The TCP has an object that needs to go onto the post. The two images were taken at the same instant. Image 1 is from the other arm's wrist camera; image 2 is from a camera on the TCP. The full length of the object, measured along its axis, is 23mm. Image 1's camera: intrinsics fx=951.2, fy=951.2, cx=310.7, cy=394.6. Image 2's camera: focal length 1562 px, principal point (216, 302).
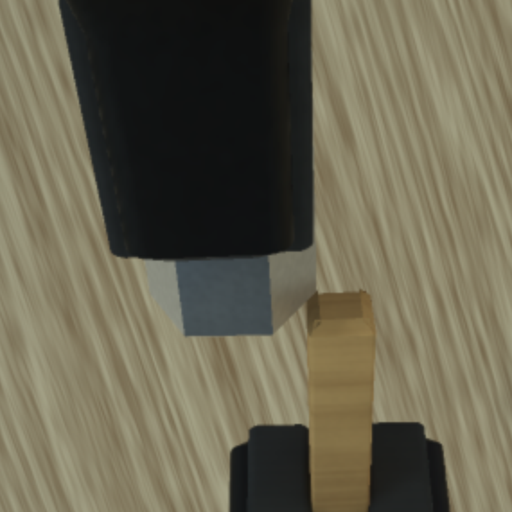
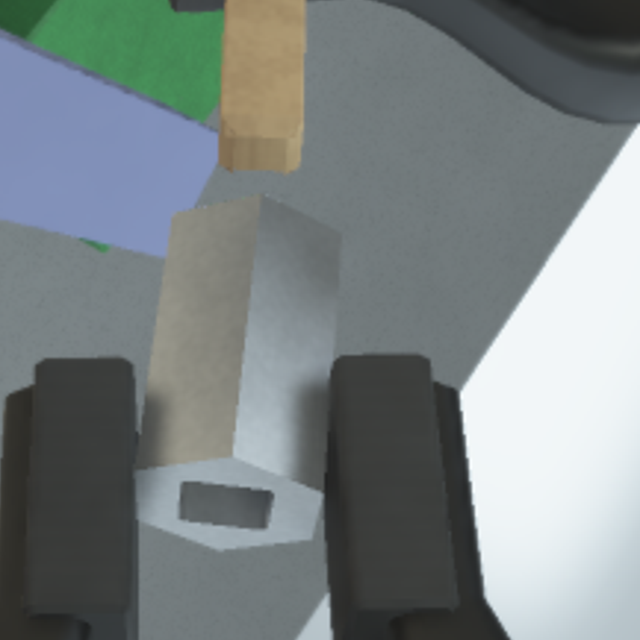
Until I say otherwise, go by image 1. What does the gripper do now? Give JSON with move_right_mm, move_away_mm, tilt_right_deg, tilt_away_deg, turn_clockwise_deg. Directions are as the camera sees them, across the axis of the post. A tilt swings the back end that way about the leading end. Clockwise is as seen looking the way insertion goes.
{"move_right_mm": 10.0, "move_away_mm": 0.0, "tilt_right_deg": 0, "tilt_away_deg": -4, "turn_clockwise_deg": -2}
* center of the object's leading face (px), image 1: (233, 295)
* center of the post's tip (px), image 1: (340, 305)
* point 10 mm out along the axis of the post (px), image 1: (341, 216)
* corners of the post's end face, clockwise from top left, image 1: (311, 289), (365, 287), (370, 321), (314, 324)
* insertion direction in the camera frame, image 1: [0.01, 0.72, 0.69]
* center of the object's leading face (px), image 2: (253, 248)
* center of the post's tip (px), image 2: (259, 154)
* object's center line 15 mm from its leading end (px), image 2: (236, 408)
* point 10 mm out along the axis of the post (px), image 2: (256, 260)
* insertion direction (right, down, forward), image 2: [0.04, -0.83, 0.55]
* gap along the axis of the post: 0.17 cm
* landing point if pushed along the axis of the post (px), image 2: (254, 231)
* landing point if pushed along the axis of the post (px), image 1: (234, 309)
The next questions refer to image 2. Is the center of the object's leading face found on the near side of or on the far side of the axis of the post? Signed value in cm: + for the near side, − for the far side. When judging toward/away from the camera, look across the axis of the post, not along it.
-1.00
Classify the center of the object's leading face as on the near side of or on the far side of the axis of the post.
far side
